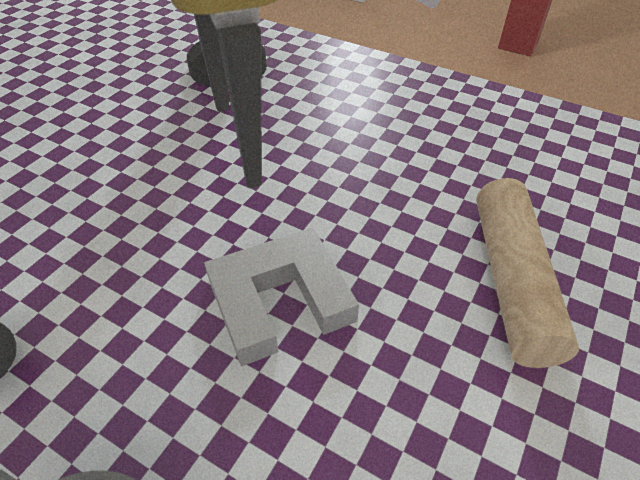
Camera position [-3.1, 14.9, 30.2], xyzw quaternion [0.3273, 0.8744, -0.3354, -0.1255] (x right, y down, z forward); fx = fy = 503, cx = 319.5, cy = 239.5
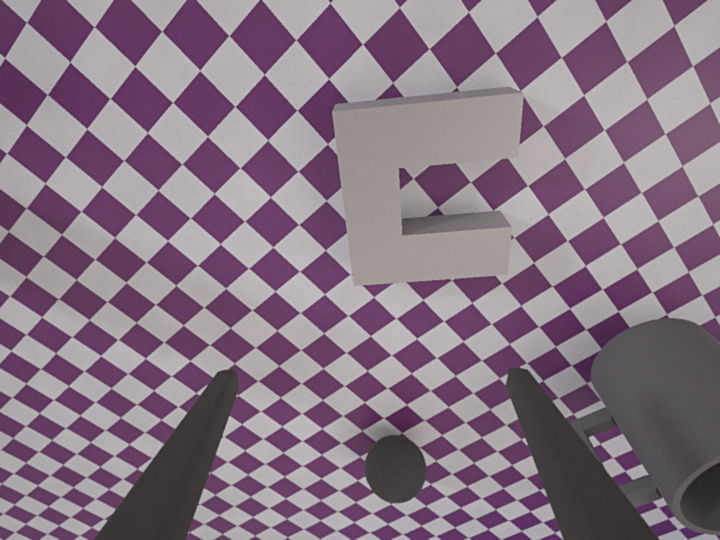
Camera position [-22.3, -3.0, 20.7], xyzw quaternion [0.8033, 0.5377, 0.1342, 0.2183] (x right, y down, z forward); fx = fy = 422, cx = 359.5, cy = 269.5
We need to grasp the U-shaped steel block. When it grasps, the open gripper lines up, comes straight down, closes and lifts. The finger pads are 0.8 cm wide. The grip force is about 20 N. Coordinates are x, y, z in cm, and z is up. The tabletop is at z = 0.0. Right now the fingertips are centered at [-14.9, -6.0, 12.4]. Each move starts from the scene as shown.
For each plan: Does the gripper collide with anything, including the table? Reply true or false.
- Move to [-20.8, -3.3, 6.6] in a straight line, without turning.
false
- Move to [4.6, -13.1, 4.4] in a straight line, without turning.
false
